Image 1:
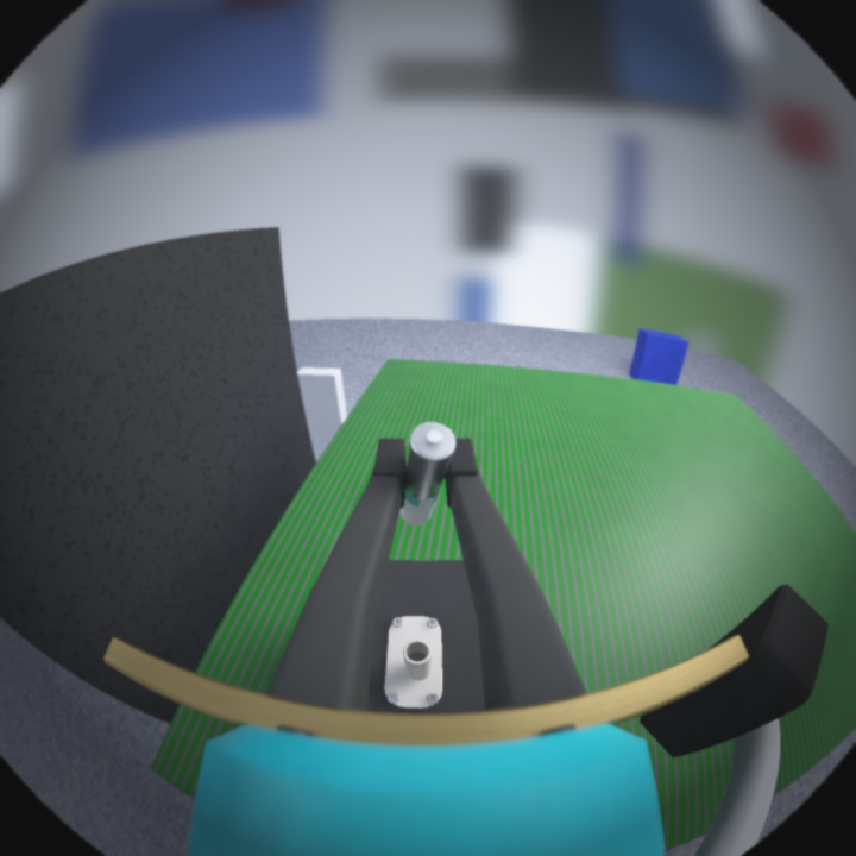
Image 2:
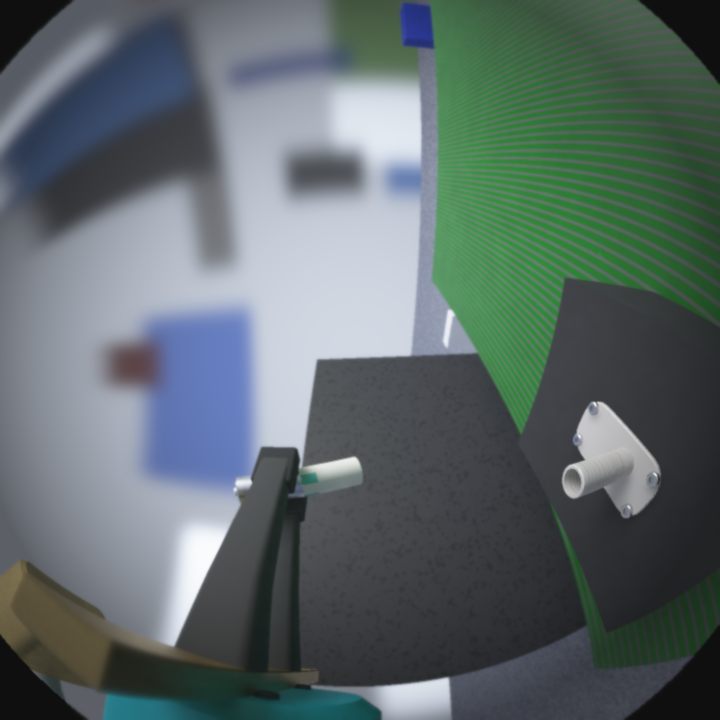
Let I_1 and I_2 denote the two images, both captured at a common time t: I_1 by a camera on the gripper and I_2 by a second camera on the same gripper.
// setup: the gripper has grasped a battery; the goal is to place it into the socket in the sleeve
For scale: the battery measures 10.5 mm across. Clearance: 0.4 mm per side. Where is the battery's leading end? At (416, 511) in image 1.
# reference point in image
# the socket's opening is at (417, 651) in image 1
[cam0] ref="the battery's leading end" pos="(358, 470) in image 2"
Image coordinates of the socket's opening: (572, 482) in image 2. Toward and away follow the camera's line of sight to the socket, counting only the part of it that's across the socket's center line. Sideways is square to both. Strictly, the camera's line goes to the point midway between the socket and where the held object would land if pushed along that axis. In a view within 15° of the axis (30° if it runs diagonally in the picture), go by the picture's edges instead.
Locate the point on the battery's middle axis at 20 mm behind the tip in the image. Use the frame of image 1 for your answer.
(422, 485)
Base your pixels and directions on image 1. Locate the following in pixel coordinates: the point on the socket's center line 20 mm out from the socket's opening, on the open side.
(416, 637)
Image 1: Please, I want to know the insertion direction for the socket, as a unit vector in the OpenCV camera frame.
[0.01, 0.85, 0.52]
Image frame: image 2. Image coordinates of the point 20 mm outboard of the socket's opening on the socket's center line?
(533, 493)
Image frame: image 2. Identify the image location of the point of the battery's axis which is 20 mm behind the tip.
(305, 481)
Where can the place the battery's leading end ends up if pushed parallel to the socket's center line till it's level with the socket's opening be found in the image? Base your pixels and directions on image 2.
(551, 446)
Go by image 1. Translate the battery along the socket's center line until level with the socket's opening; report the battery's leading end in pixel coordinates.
(419, 616)
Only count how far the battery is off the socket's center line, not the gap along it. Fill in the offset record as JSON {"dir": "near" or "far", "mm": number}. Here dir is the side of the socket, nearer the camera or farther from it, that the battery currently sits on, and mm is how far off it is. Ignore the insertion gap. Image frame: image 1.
{"dir": "far", "mm": 20.5}
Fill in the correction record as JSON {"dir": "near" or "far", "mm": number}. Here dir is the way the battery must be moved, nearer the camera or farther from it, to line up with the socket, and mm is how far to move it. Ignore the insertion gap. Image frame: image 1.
{"dir": "near", "mm": 20.5}
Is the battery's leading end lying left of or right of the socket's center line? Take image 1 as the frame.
right
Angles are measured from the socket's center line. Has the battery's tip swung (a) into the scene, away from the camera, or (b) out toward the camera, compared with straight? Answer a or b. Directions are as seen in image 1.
a
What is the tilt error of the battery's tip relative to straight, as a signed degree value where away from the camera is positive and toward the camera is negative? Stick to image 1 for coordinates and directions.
+21.3°
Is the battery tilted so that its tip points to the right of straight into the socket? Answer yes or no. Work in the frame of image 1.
no
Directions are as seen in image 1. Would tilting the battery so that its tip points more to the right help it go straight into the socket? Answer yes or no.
yes
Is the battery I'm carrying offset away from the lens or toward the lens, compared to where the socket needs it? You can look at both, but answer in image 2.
It's offset away from the lens.
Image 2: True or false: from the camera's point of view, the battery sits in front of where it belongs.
False
